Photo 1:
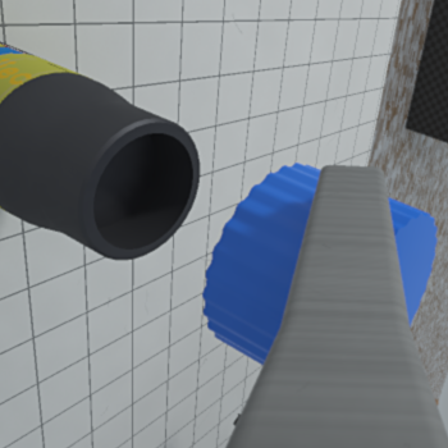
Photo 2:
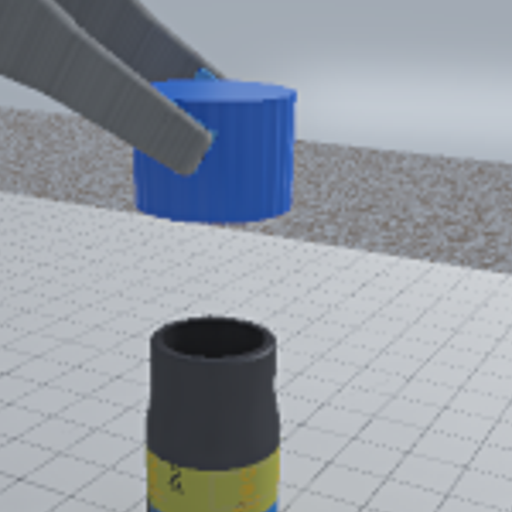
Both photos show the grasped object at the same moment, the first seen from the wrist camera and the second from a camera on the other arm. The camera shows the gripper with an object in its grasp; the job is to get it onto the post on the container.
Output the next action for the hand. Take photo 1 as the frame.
It's lined up and straight, so slide it straight on.
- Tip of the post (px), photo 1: [147, 192]
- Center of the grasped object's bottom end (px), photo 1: [272, 254]
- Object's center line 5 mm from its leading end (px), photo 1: [289, 263]
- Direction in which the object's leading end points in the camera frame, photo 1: [-0.85, -0.37, 0.37]
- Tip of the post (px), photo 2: [213, 337]
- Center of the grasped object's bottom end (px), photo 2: [213, 204]
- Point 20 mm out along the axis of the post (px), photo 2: [213, 275]
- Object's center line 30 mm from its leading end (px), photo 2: [213, 96]
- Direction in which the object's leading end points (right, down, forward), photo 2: [-0.02, 0.90, 0.44]
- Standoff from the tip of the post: 41.8 mm
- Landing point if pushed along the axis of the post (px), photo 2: [212, 337]
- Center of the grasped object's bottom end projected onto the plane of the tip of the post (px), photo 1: [147, 193]
